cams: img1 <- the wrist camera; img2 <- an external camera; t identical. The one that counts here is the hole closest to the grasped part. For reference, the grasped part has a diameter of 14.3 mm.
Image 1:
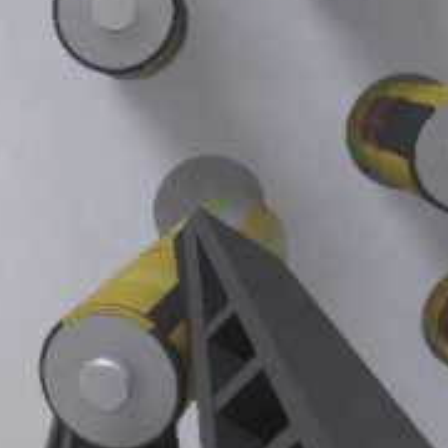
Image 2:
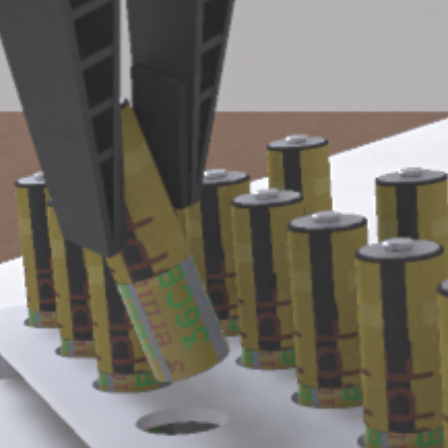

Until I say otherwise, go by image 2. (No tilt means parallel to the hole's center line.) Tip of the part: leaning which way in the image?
Right
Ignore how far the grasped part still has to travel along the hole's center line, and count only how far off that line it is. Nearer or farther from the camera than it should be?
nearer
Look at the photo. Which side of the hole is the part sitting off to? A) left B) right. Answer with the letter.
B
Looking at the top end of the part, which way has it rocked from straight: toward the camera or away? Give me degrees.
Toward the camera, 3°
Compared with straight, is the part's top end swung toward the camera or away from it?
The top end is swung toward the camera.
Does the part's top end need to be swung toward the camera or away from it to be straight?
The top end needs to be swung away from the camera.
